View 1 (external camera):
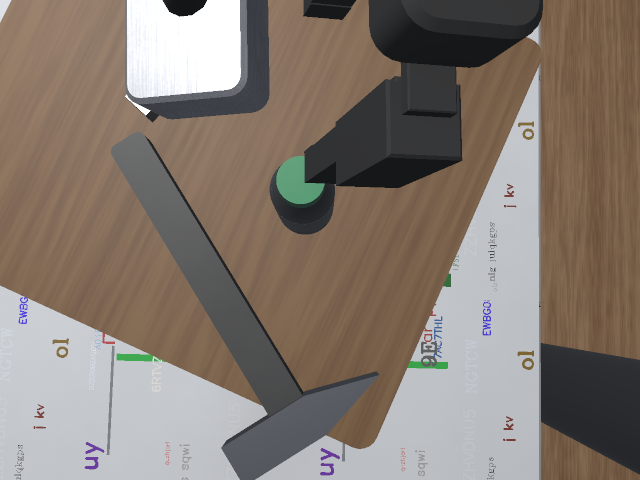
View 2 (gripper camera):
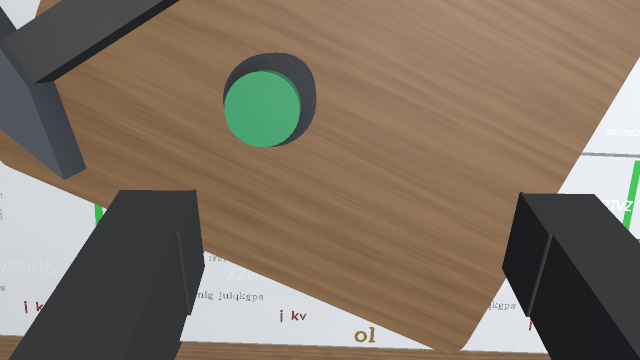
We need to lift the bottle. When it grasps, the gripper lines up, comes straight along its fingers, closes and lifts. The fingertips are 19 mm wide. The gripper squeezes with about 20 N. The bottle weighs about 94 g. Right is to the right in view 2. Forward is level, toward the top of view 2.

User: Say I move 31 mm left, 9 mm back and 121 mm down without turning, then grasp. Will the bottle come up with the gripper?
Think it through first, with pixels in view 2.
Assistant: Open fingertips: [189, 156] and [333, 157]
Their height above the table: 92 mm
Way in: clear.
The fingers overlap it by 1 mm from their tips.
They only catch its edge, so the first finger pushes it aside.
Answer: No

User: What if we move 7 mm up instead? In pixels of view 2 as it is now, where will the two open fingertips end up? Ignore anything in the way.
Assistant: [192, 242] and [524, 244]
